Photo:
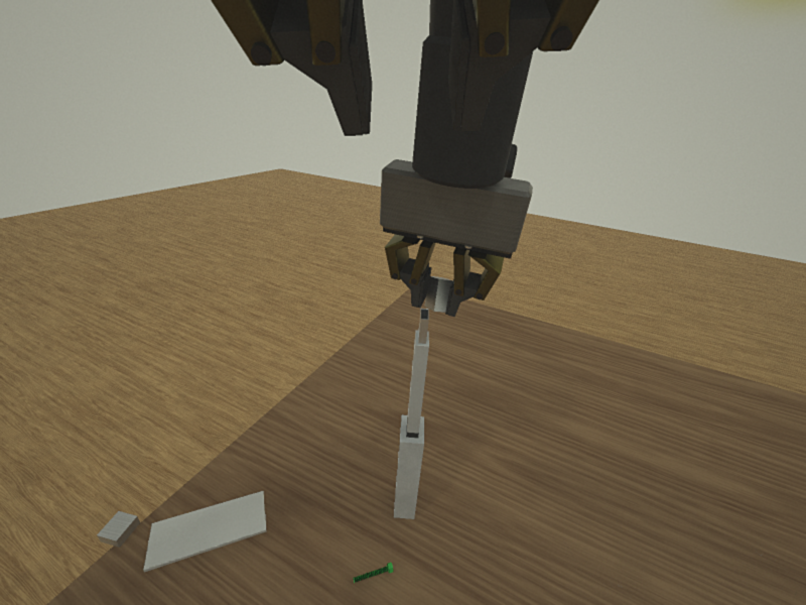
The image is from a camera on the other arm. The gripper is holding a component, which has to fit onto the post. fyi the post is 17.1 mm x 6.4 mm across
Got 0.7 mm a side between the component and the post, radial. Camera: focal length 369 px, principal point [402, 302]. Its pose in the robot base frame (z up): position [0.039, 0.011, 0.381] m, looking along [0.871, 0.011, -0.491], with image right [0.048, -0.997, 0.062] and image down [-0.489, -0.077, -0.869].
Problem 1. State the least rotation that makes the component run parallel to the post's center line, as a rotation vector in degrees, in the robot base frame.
[-4, -21, 0]
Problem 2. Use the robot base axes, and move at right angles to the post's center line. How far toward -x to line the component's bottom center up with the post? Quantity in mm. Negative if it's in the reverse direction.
0.0
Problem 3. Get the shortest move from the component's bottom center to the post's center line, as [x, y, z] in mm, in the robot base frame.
[0.0, 8.5, 0.0]
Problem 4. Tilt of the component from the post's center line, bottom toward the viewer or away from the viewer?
toward
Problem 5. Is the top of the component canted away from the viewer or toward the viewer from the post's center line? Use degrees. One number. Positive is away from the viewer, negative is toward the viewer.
22
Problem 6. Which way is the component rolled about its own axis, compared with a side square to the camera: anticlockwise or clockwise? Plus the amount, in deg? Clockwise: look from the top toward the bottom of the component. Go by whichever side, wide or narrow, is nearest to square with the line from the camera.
22° anticlockwise
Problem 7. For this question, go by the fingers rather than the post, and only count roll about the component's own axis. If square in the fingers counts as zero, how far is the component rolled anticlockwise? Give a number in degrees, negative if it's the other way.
30
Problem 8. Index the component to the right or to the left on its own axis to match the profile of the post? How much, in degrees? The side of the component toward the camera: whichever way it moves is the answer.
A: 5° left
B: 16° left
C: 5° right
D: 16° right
B
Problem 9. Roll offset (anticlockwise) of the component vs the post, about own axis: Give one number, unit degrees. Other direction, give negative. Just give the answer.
16
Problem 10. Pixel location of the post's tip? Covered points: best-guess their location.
[424, 313]
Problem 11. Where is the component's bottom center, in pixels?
[435, 309]
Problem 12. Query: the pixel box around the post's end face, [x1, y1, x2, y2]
[420, 308, 428, 319]
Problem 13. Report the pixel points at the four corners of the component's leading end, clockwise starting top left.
[424, 306], [437, 307], [448, 312], [434, 311]
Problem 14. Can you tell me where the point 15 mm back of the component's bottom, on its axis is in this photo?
[438, 290]
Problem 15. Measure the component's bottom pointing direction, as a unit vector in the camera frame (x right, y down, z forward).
[-0.14, 0.98, 0.14]
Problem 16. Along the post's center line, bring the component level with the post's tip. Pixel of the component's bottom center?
[435, 314]
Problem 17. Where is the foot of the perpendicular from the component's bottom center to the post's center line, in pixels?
[425, 308]
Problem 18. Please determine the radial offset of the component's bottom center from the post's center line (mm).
8.5
